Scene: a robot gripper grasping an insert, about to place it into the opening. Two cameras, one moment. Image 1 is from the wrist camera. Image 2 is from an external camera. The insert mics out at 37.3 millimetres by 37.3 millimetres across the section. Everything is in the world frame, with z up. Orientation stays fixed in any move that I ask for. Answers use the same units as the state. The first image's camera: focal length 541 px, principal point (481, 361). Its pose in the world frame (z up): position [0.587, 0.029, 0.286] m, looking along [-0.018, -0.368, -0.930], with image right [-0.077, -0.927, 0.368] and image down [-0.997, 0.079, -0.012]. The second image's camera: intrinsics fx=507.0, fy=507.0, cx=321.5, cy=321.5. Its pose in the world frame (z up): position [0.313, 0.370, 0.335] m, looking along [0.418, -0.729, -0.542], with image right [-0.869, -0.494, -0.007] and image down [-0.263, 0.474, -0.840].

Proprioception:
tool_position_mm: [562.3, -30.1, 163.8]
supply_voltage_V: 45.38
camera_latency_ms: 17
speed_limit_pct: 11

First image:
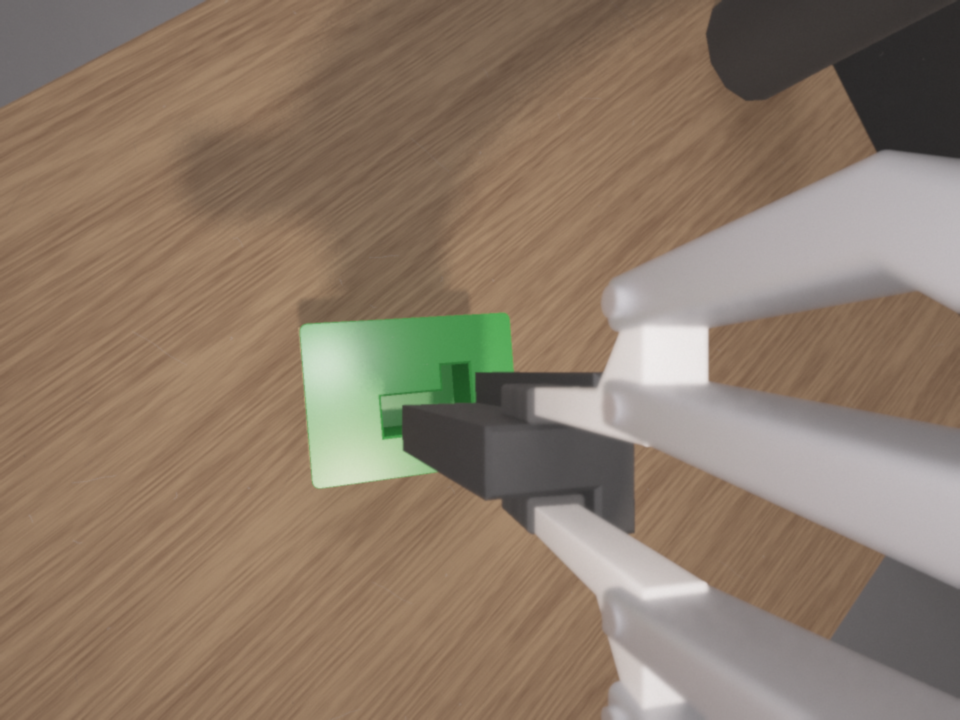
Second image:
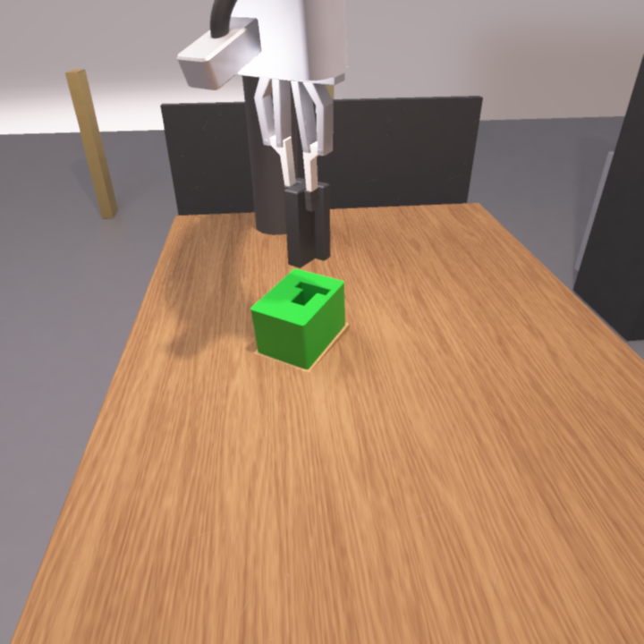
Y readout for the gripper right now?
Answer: -30.1
